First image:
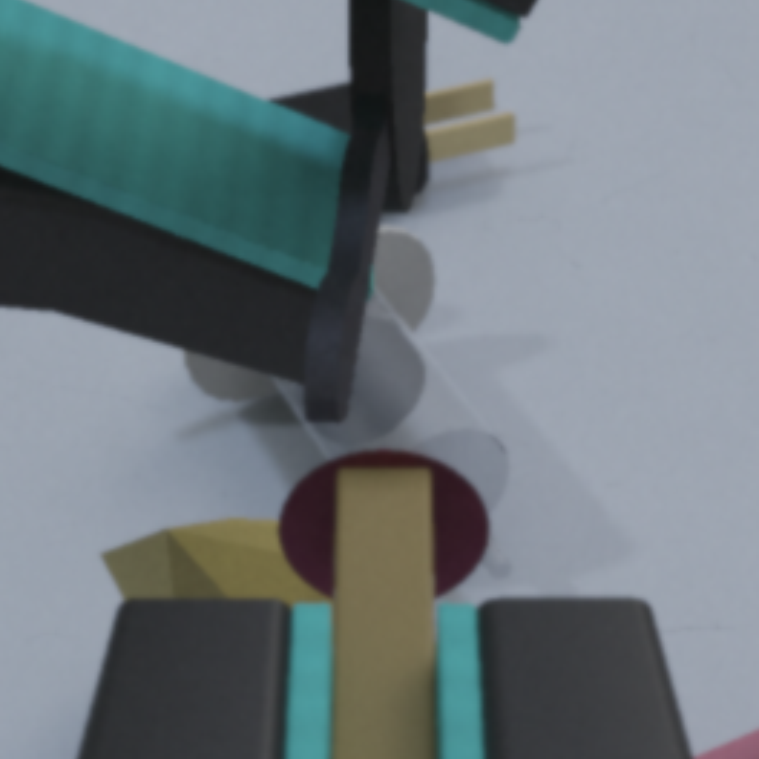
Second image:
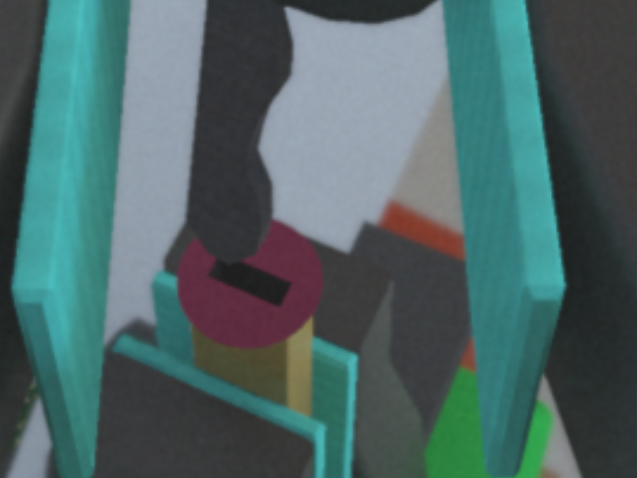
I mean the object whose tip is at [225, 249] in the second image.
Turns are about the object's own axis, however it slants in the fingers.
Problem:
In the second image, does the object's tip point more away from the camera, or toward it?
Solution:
Away
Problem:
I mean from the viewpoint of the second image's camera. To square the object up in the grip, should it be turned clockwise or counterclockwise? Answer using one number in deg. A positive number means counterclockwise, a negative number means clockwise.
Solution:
28
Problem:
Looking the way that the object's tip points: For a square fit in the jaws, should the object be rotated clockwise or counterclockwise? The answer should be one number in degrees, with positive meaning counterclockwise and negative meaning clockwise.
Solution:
28
